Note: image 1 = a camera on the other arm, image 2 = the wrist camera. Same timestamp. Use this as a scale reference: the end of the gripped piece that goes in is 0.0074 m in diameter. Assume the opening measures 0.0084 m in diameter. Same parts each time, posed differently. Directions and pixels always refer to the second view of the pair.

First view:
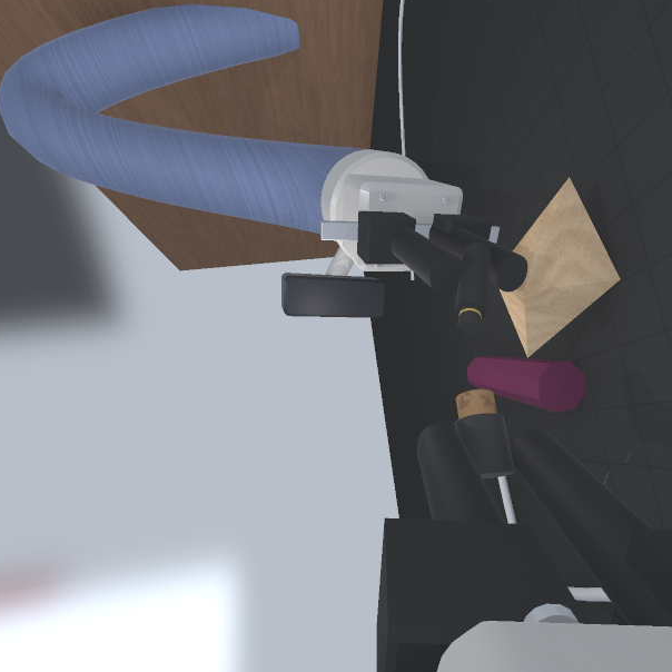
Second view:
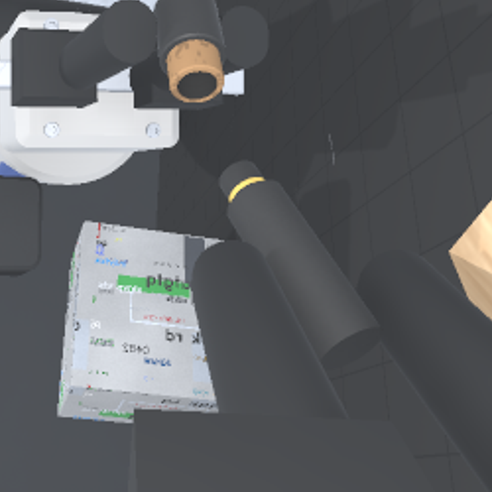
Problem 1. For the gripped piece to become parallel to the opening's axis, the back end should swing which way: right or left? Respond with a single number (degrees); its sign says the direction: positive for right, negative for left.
-18.4

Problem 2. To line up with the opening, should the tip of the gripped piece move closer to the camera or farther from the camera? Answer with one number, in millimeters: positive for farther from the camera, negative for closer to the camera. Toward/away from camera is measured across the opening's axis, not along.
1.6
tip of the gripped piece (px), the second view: [236, 174]
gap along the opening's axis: 24.8 mm

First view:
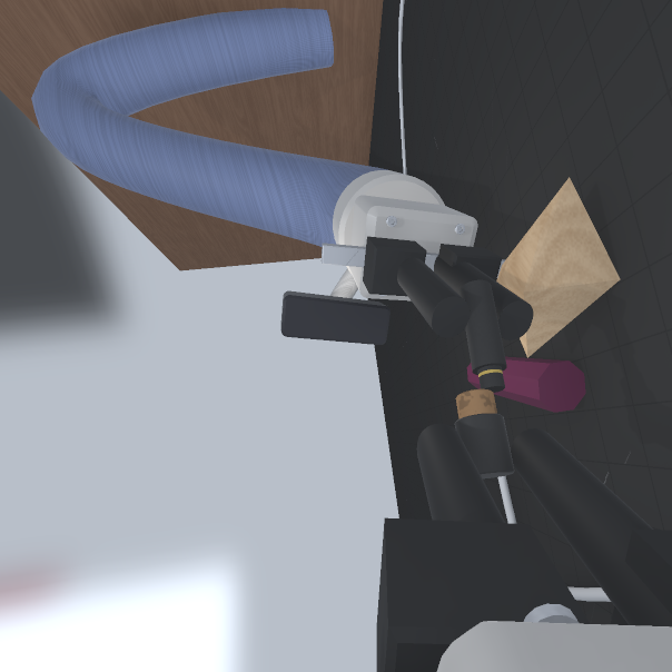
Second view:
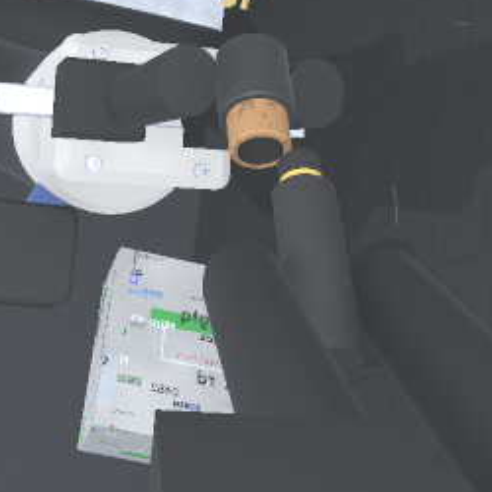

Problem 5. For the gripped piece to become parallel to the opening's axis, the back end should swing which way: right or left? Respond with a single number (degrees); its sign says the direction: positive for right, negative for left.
-0.1

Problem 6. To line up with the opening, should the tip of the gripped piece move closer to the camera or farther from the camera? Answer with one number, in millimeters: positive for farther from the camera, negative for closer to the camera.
-1.9
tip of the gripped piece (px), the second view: [298, 160]
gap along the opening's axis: 1.7 mm

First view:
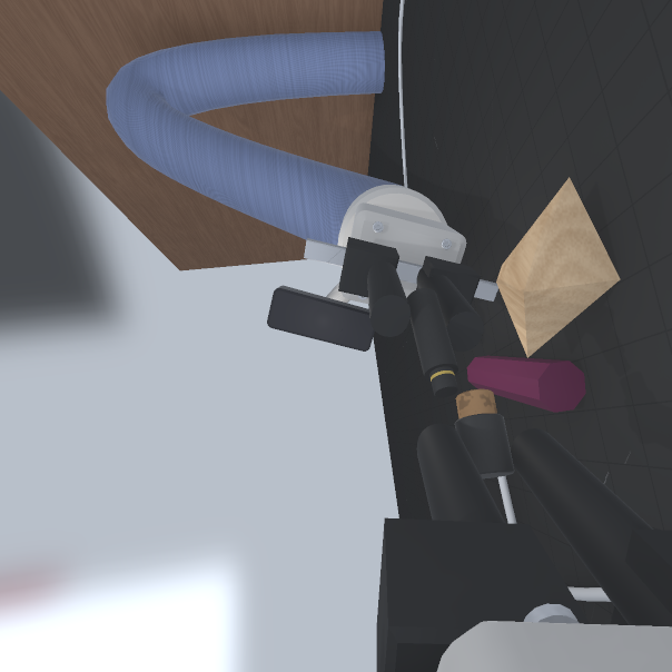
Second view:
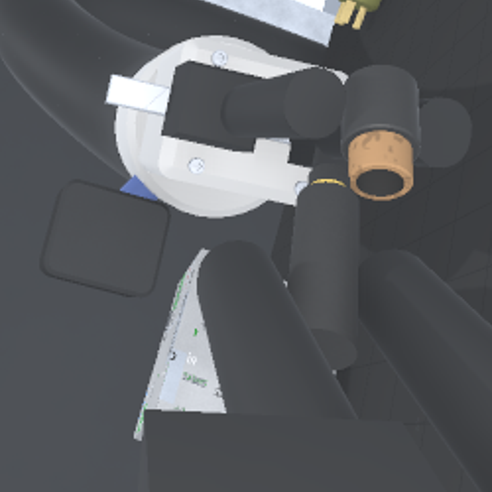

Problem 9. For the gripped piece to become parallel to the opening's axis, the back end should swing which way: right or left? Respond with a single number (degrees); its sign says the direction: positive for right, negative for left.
-0.1

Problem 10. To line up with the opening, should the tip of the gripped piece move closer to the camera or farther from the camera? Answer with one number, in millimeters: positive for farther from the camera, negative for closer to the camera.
2.1
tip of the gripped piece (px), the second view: [329, 177]
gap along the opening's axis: 0.7 mm

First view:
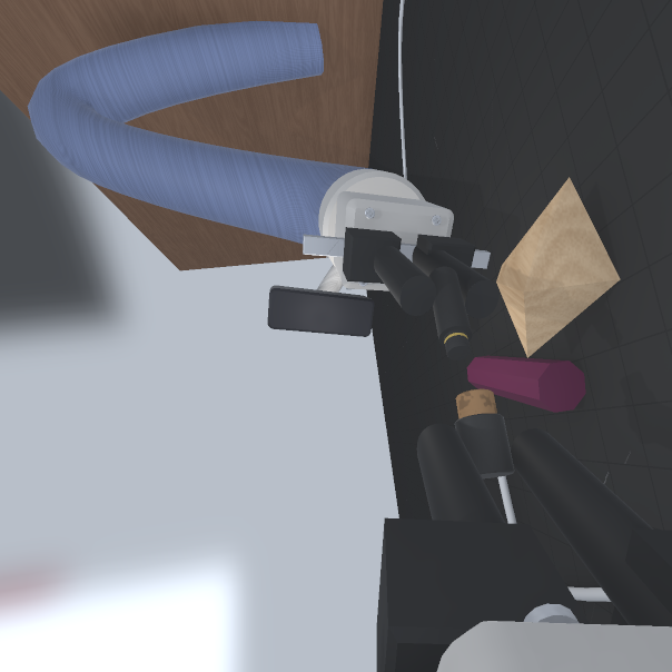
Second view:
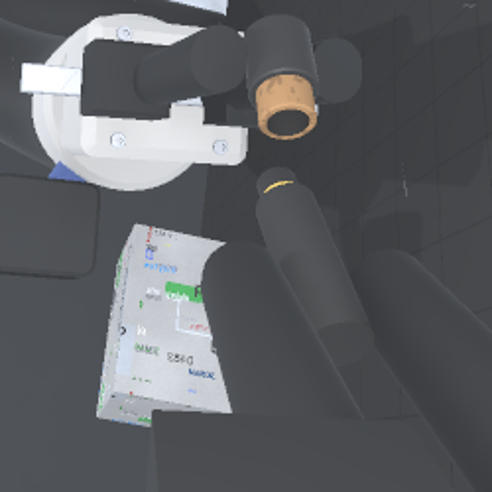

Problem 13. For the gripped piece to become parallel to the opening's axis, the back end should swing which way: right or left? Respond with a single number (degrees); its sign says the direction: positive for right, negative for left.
-9.7

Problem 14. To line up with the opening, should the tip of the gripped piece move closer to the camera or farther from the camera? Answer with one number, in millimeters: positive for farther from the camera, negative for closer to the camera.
-0.3
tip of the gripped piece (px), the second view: [275, 181]
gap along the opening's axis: 13.2 mm

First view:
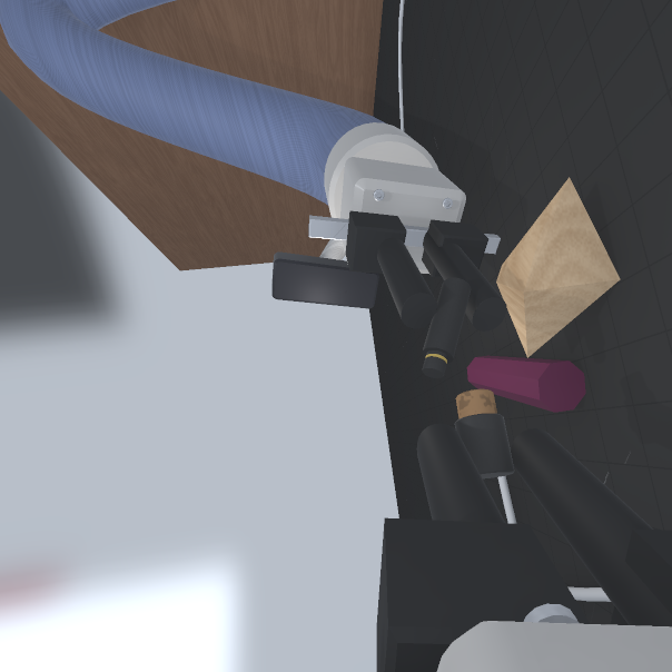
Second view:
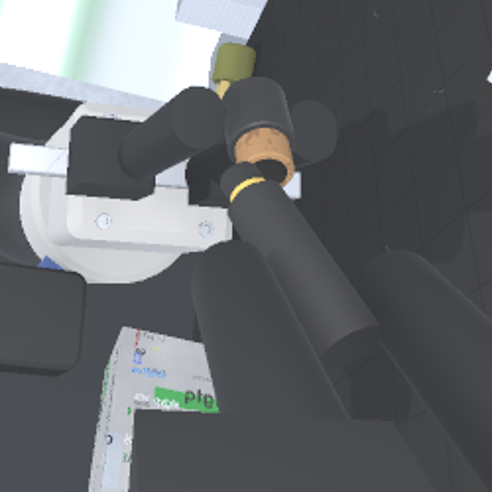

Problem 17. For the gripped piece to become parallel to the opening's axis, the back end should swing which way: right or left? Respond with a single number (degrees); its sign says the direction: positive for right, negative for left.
-20.3

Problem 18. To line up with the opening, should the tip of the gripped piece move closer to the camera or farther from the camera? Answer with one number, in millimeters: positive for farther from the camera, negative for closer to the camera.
11.5
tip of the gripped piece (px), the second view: [237, 175]
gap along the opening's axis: 10.8 mm
